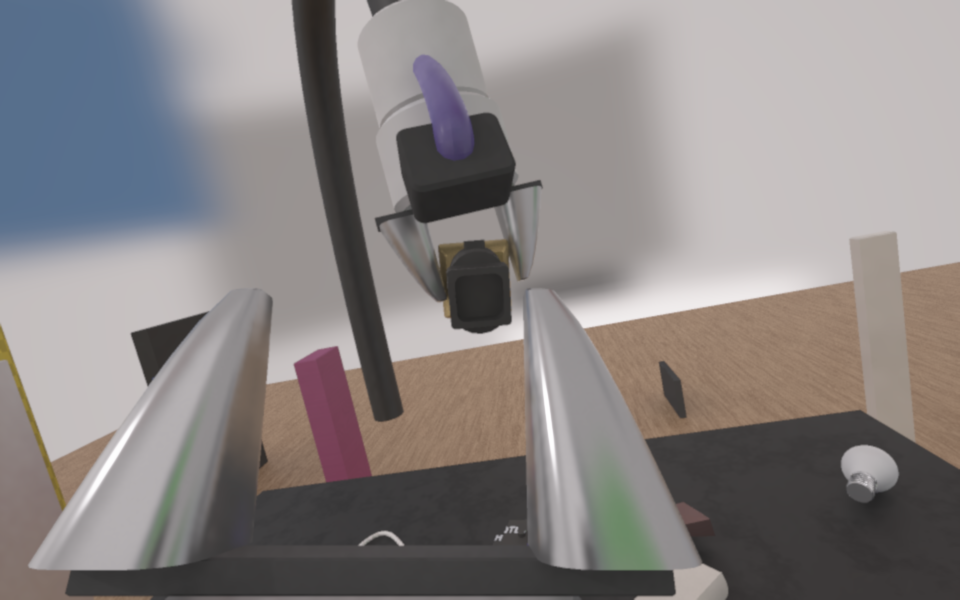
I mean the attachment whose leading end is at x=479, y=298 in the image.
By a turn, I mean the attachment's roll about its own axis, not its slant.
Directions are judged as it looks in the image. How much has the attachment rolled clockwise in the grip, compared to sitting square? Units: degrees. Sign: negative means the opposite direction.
8
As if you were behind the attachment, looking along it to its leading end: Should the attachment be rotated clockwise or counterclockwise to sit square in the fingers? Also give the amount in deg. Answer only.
clockwise, 8°
